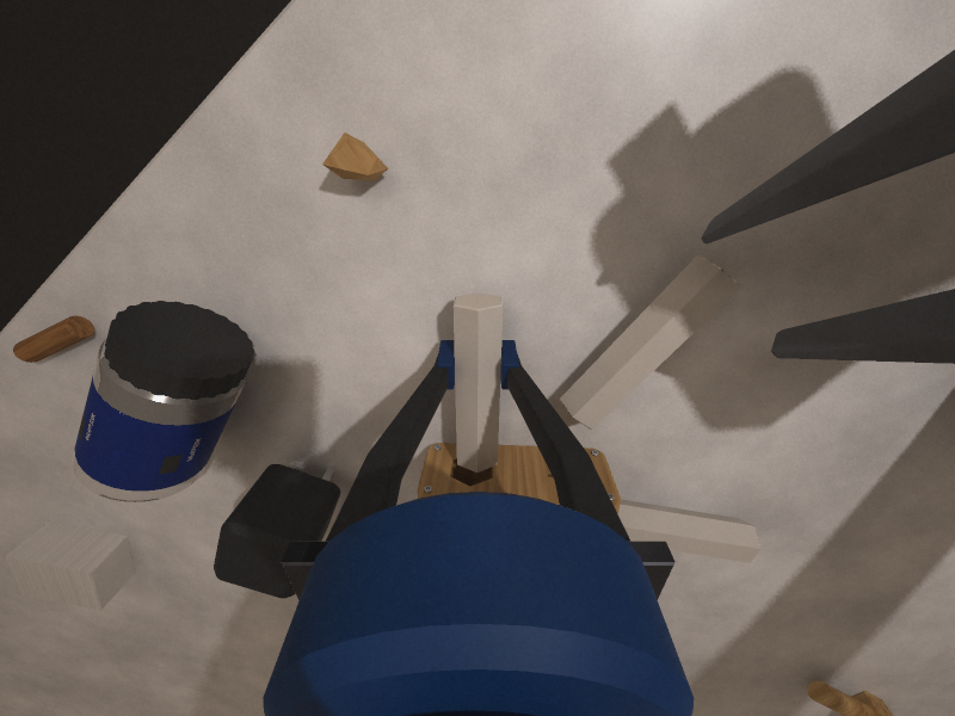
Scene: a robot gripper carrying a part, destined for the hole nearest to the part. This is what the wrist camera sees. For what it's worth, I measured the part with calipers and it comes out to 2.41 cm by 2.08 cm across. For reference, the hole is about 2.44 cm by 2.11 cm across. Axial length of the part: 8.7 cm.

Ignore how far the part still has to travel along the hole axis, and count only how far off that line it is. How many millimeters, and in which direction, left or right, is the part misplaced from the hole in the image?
2.9 mm, right

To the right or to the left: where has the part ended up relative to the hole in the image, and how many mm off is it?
To the right, 2.9 mm

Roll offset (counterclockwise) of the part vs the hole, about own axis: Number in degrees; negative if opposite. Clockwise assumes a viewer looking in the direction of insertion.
2.9

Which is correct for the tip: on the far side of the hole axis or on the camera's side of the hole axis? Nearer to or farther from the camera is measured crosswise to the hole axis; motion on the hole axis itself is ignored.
far side

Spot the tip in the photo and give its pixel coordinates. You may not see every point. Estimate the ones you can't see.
(477, 457)

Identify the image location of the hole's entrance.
(471, 468)

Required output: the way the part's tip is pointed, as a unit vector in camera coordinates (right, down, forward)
[0.00, 0.90, 0.44]

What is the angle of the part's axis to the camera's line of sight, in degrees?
49.4°

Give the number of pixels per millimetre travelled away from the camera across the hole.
1.4

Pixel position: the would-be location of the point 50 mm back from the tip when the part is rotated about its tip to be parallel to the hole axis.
(477, 374)

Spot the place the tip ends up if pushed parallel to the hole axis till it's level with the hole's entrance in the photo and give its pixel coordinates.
(477, 459)
